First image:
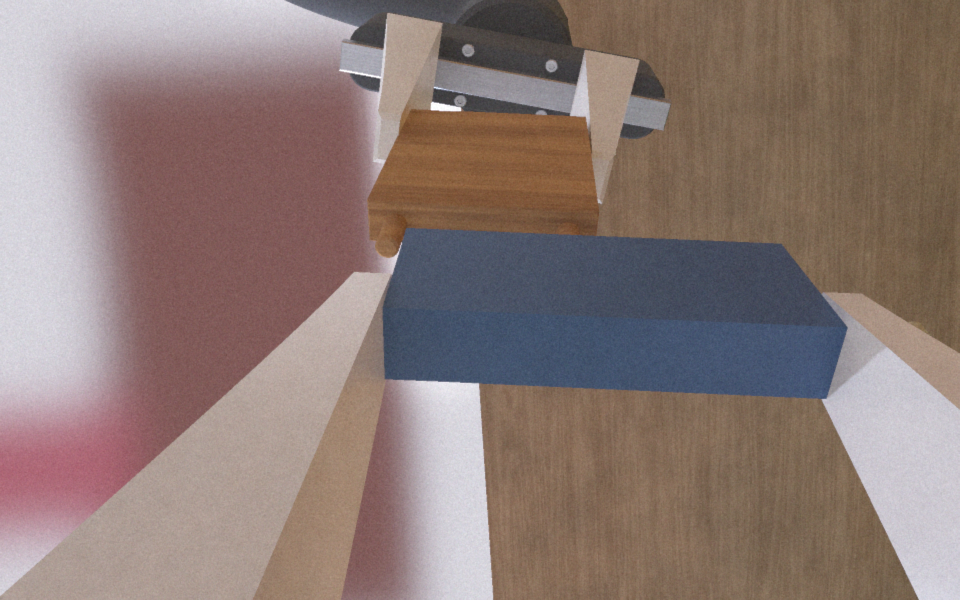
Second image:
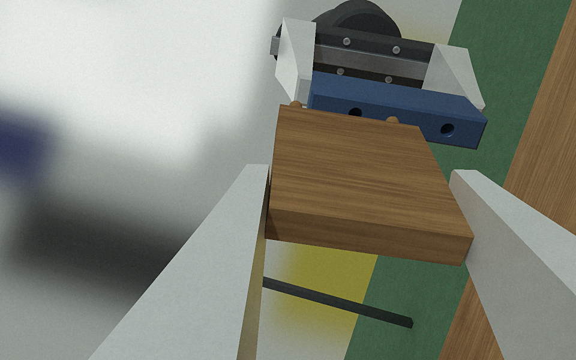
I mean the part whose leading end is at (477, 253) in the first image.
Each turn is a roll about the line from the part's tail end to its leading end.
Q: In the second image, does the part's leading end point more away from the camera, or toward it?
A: Away
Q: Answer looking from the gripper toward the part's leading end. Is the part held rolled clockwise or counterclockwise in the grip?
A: Clockwise
